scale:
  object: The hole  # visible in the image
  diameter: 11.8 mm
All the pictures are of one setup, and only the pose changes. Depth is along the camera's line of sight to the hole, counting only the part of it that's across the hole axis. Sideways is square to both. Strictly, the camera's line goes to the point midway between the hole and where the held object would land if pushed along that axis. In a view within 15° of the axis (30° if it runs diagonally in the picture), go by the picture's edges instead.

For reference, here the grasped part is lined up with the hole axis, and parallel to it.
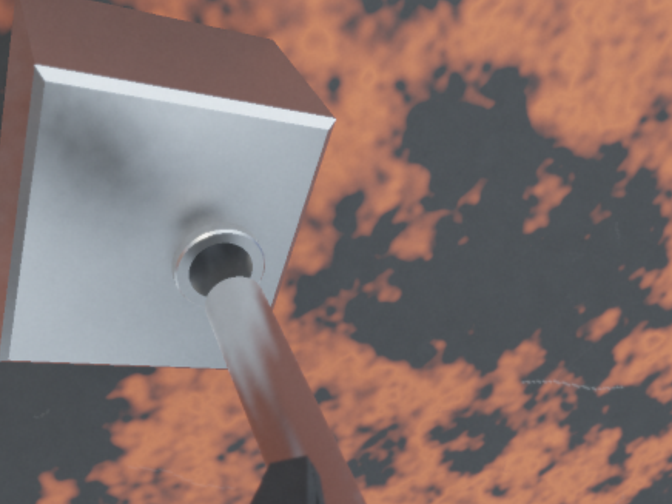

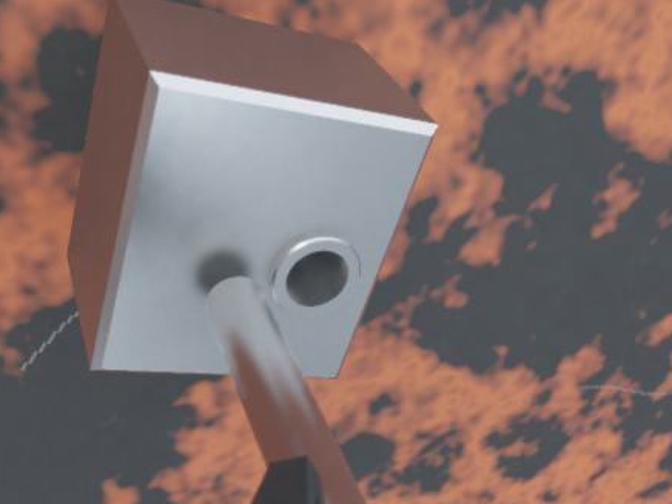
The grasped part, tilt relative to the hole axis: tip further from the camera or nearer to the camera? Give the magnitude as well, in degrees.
0 deg

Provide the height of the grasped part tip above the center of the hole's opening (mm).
2 mm

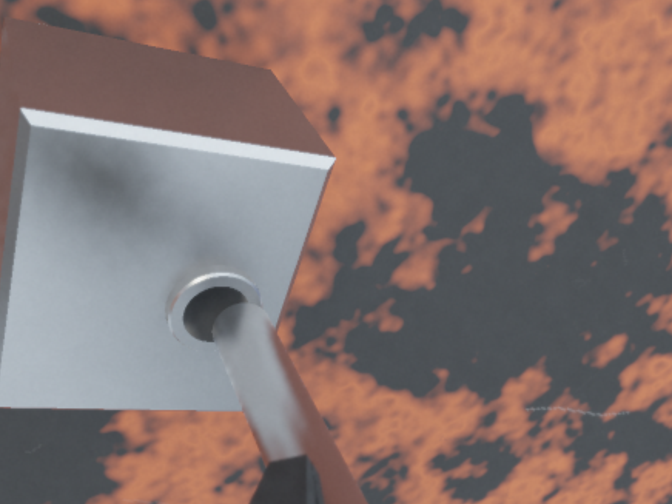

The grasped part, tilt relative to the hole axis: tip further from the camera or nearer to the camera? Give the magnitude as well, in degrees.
Further, 7 deg

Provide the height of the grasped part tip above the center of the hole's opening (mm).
1 mm

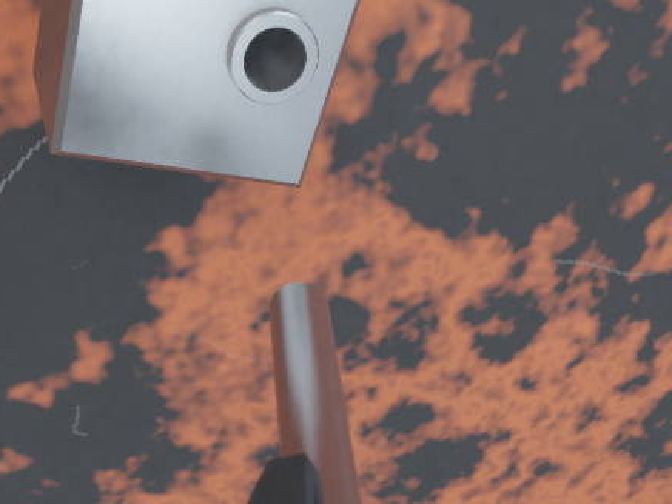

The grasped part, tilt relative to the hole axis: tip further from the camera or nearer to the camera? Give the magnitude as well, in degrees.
Further, 8 deg

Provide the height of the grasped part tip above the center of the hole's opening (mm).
31 mm

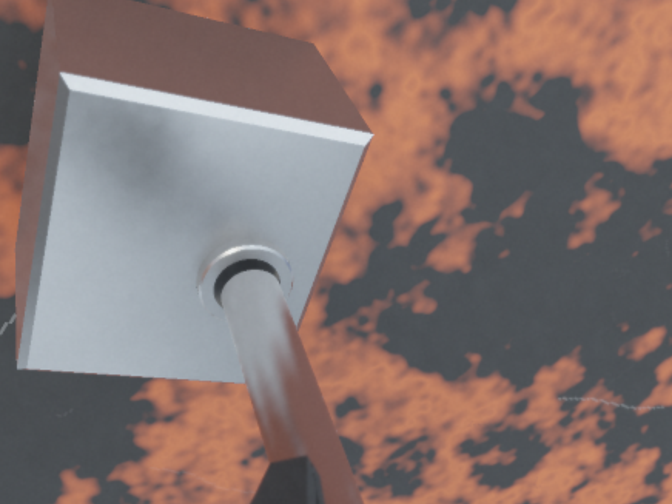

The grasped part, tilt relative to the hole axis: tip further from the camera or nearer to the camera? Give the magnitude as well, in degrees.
0 deg

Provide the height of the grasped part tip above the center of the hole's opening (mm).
2 mm

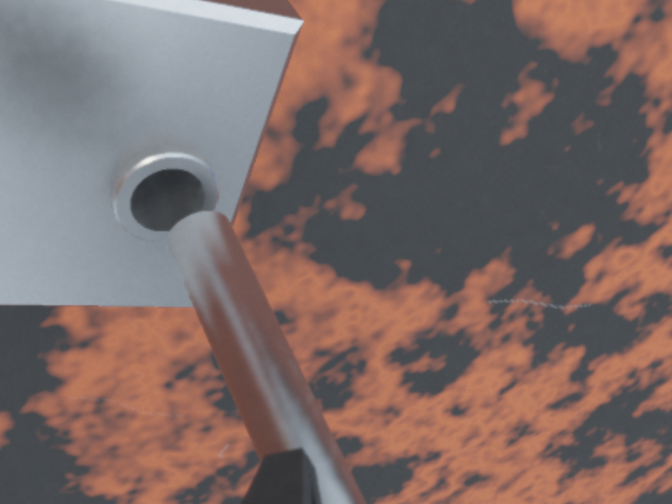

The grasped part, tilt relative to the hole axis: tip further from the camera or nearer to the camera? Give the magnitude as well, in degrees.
Nearer, 11 deg

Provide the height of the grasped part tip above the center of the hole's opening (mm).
5 mm

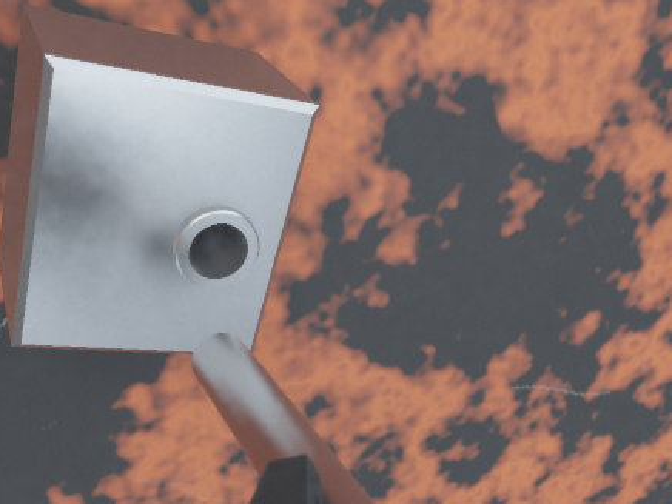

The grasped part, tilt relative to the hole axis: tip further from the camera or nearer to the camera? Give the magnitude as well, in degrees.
Further, 6 deg

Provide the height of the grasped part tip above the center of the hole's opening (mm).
21 mm

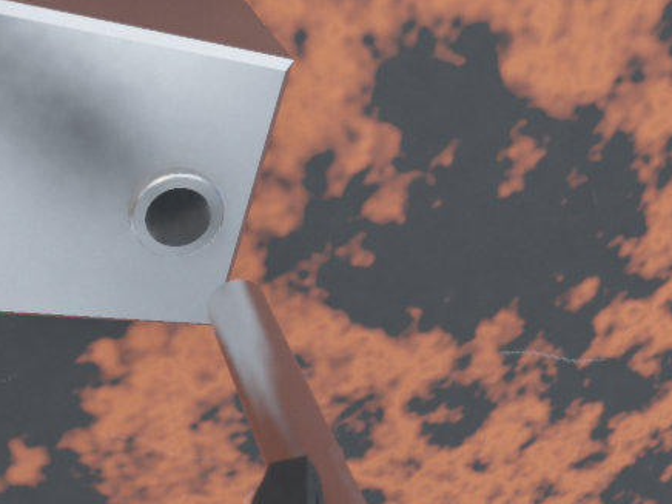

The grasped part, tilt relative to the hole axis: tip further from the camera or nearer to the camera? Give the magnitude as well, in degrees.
Further, 1 deg

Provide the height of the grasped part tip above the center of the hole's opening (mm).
16 mm
